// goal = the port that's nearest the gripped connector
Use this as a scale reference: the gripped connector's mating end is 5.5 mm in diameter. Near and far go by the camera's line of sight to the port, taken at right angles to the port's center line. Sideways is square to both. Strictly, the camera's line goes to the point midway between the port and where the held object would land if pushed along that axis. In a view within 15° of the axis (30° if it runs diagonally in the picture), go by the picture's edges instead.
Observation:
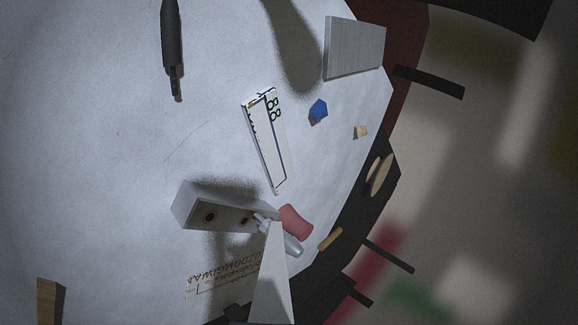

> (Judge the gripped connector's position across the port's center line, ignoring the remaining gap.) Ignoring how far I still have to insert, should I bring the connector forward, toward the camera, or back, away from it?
I should bring it forward.
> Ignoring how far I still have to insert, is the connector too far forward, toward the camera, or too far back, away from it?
It's too far back.
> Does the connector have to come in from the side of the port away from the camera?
Yes
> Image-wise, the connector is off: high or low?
High
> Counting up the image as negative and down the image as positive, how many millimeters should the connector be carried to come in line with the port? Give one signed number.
+7.6 mm
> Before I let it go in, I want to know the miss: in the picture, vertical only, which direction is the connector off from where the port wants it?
Up
